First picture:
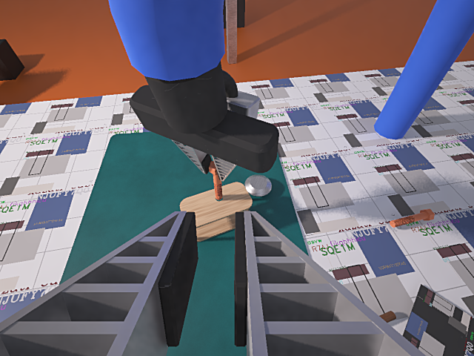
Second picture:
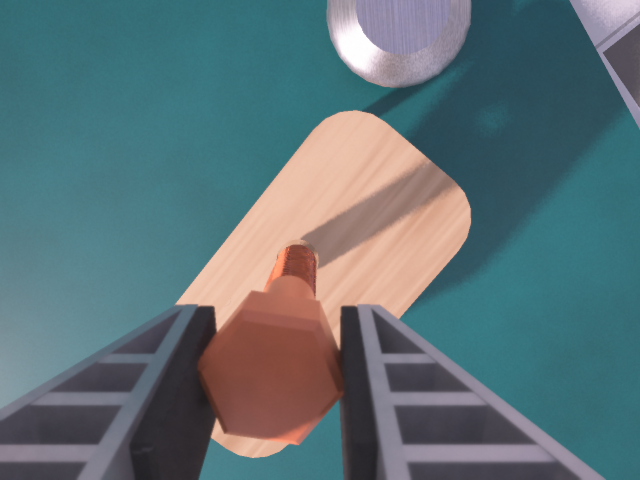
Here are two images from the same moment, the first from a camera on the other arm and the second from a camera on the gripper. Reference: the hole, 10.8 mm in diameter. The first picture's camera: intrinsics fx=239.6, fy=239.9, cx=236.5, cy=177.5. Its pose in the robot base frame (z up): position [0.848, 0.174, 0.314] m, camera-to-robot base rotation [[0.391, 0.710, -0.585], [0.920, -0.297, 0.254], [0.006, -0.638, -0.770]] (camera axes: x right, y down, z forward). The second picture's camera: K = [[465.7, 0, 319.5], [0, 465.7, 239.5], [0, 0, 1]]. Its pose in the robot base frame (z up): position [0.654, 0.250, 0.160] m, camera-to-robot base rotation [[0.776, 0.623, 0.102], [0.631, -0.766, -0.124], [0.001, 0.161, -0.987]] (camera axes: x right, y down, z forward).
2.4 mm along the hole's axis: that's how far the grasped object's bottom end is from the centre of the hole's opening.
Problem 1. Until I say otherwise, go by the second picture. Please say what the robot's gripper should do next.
It's lined up and straight, so slide it straight in.
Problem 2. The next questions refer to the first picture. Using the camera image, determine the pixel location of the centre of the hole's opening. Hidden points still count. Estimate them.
[219, 197]
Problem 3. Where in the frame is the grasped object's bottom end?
[219, 197]
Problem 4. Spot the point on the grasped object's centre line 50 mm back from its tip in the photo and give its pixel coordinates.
[216, 173]
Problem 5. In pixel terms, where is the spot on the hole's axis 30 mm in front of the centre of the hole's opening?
[218, 184]
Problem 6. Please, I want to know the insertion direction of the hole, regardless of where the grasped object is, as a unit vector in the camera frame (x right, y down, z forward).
[-0.01, 0.64, 0.77]
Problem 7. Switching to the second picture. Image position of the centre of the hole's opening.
[297, 260]
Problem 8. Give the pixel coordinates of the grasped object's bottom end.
[297, 262]
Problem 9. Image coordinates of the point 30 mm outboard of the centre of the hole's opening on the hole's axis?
[290, 291]
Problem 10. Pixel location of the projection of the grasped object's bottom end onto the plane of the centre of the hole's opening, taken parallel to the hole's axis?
[297, 260]
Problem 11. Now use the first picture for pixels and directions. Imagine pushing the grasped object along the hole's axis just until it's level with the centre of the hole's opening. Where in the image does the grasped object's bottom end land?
[219, 198]
